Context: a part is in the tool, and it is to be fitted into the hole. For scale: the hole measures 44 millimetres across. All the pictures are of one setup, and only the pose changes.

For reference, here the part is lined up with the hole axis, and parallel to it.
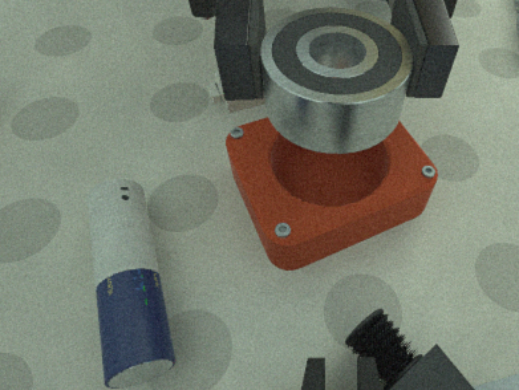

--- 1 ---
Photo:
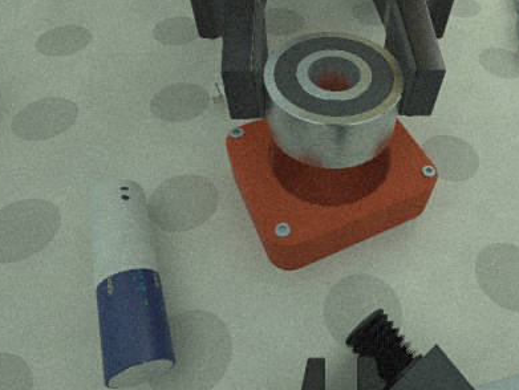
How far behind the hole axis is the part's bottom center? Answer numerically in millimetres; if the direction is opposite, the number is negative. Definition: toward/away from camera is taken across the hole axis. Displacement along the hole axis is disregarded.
2.6

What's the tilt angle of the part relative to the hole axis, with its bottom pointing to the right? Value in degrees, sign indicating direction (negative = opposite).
0

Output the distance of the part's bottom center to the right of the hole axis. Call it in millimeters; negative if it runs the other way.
-0.5

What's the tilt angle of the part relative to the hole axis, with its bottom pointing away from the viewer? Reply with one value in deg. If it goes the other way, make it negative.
0

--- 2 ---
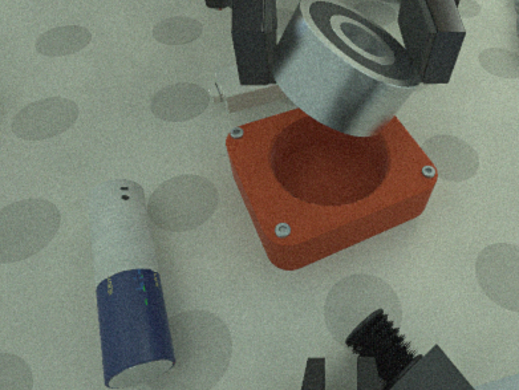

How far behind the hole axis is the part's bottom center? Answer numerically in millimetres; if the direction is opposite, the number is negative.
5.5

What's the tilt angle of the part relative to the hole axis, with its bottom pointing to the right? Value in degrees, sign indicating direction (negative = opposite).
-26

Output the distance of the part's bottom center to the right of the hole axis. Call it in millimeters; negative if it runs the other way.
-1.2

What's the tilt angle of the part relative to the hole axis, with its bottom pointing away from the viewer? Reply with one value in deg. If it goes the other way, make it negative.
-12

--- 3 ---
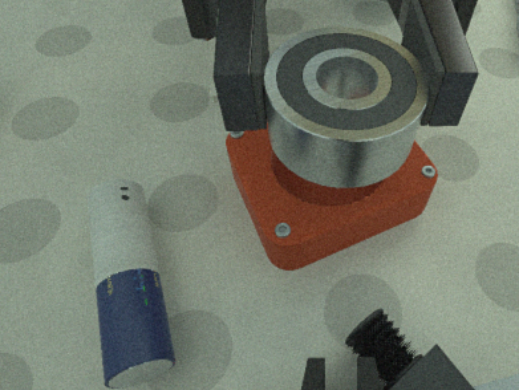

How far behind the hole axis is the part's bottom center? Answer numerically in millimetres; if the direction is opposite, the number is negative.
-12.4

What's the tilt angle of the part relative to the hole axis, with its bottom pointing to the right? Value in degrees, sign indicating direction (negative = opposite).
-1

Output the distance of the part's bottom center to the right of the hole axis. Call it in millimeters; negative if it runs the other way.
2.9

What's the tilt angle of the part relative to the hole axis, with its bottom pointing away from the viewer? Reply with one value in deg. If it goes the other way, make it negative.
1

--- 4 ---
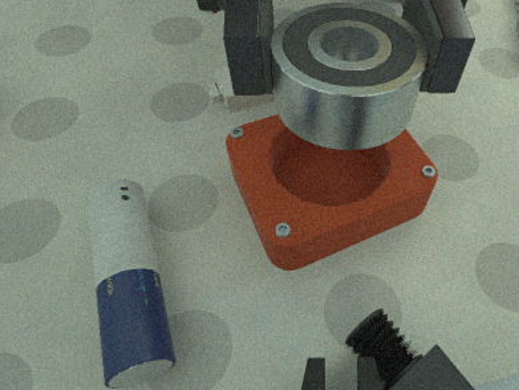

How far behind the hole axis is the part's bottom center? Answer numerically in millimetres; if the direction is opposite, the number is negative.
-1.5

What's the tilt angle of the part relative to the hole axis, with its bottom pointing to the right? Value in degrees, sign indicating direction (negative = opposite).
0

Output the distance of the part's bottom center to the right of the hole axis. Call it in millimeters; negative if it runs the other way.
3.3

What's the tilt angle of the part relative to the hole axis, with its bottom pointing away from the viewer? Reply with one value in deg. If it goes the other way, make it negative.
-2

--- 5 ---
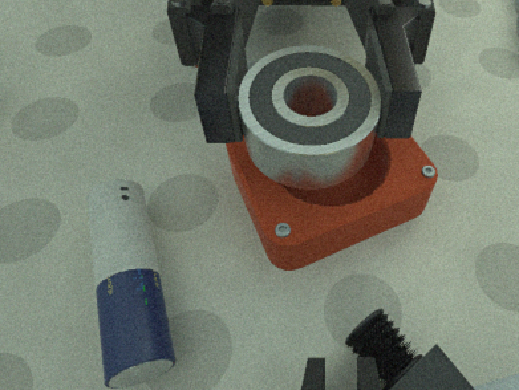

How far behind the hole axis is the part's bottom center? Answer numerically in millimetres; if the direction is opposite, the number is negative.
-2.2

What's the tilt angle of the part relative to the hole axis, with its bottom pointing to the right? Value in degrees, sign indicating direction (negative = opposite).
-1

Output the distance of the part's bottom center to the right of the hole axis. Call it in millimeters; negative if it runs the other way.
-7.5

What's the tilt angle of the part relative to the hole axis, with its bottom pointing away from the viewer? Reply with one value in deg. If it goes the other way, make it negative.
6

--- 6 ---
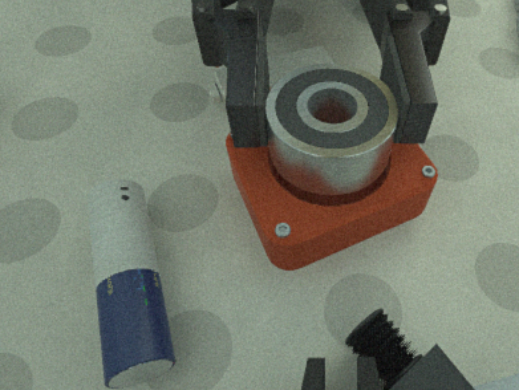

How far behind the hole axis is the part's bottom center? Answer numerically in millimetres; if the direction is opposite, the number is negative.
-0.1

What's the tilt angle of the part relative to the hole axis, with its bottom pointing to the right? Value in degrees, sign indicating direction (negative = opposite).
0

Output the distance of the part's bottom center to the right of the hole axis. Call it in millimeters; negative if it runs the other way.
-0.3

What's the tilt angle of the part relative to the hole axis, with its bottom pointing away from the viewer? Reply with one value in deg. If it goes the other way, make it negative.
0

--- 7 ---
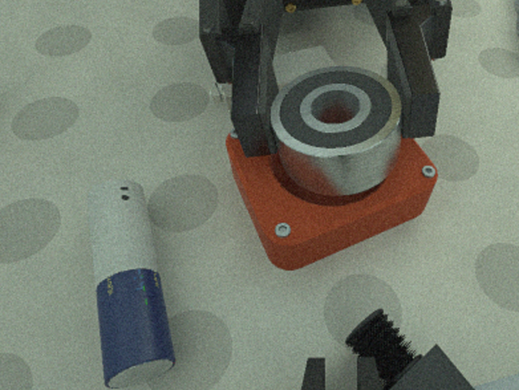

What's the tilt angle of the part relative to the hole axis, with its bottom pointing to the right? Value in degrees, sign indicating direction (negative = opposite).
8

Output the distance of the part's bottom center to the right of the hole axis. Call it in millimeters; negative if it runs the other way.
3.4

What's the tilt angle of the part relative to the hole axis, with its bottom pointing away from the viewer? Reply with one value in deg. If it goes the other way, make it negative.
-2
